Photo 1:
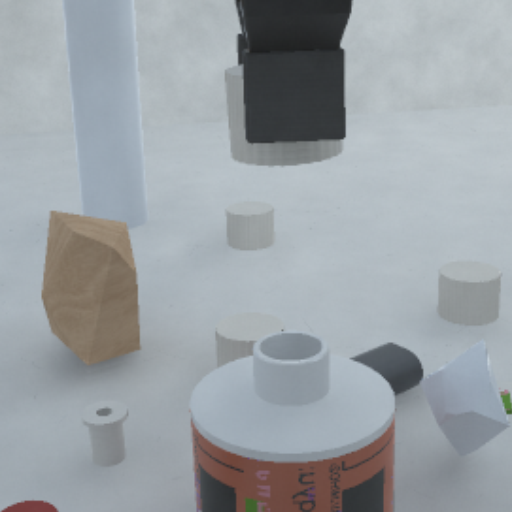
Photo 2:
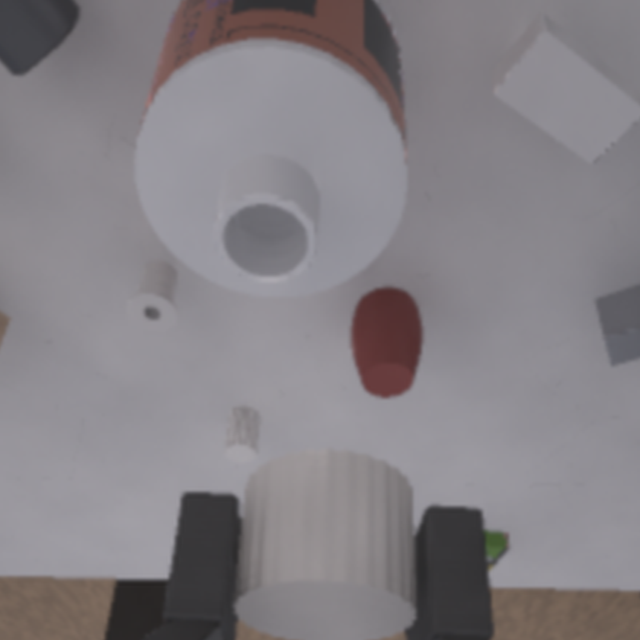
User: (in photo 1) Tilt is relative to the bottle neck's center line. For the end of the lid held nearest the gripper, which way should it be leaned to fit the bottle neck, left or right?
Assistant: right
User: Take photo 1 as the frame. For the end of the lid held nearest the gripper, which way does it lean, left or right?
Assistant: left
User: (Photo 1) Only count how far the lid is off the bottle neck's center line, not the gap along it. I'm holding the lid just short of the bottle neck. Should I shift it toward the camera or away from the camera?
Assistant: I should shift it away from the camera.
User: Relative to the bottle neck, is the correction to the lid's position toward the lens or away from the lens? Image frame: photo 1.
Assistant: Away from the lens
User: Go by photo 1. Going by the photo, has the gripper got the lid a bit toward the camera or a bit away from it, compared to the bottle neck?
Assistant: A bit toward the camera, 16.4 mm.
